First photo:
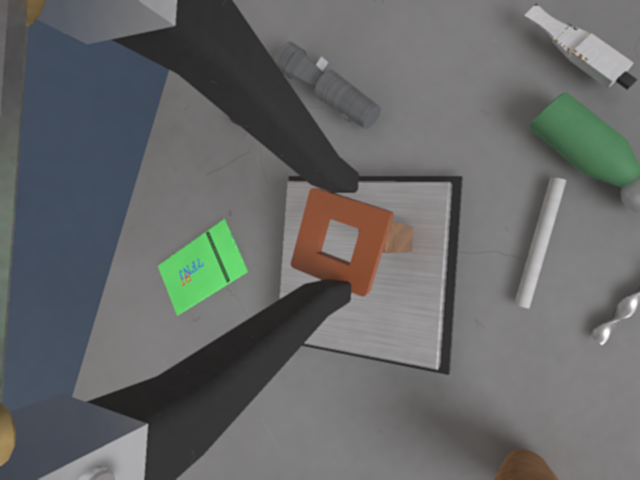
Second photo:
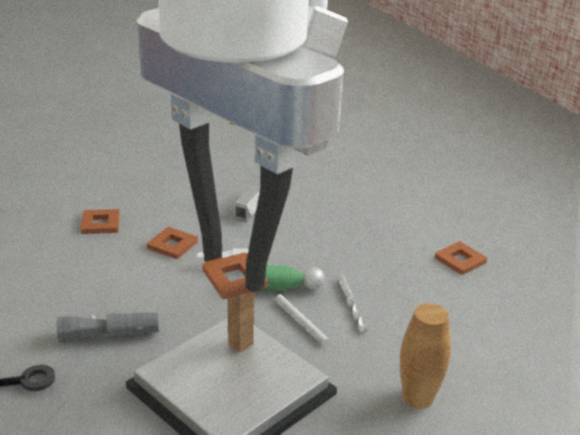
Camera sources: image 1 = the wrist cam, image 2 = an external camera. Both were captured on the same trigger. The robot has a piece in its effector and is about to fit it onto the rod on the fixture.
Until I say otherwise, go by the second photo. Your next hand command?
Tilt the piece's tail end 4.1 deg left and 5.2 deg away from the camera, pivoting on its leading end. Twist it 15.2 deg counterclockwise, as seen from its tail end. Shift the piece 4.2 mm right and 6.7 mm away from the camera. Then guide it straight on.

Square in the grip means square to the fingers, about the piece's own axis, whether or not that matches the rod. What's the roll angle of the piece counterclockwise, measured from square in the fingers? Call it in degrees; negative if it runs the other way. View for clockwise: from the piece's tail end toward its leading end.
-15.2

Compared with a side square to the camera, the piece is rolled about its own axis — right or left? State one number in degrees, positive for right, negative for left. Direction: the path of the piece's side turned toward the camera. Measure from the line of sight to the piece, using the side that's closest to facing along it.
29.9
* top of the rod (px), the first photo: (372, 236)
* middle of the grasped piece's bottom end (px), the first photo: (342, 239)
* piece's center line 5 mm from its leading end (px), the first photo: (337, 241)
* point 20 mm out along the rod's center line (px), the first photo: (355, 234)
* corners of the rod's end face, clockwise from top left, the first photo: (360, 222), (386, 223), (384, 250), (358, 248)
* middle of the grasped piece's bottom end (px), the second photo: (234, 278)
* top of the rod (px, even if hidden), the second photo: (241, 286)
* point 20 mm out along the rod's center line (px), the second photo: (241, 260)
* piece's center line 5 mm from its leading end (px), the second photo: (234, 272)
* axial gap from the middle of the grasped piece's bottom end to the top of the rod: 11.2 mm
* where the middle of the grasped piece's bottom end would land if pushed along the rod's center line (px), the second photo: (234, 293)
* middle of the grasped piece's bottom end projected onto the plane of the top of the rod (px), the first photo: (353, 240)

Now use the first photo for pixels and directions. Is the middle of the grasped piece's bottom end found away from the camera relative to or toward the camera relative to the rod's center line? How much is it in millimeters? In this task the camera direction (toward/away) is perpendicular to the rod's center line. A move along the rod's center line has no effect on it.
7.6 mm away

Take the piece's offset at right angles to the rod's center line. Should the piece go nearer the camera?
Yes
